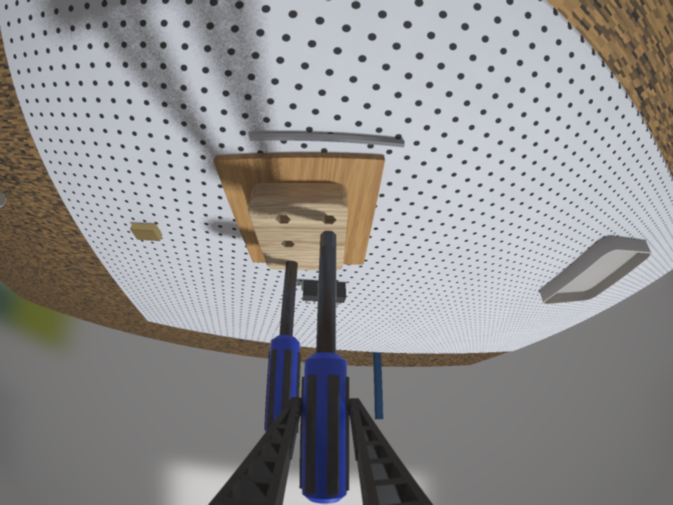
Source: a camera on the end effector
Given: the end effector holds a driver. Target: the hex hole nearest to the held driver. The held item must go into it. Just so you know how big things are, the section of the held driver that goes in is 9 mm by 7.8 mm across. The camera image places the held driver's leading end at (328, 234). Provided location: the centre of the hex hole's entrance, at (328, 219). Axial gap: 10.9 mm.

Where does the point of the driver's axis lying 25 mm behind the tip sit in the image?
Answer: (327, 275)

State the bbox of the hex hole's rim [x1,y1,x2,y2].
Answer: [321, 215, 336, 224]

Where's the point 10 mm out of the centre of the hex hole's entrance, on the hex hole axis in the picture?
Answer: (328, 234)

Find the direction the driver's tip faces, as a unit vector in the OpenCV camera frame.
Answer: [0.00, -0.85, 0.53]

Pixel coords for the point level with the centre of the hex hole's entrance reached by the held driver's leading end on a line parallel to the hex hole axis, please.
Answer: (328, 218)

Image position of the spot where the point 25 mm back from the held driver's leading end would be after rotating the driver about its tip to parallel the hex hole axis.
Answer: (327, 275)

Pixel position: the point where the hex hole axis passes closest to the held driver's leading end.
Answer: (328, 235)

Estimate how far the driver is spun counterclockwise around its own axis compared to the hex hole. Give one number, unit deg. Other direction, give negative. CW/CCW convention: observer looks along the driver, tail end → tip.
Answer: 0

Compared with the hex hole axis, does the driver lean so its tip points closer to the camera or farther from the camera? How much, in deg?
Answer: 0 degrees

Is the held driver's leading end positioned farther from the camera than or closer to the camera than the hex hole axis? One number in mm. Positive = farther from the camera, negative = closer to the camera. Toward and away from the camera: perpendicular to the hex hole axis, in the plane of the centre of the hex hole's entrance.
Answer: -1.3
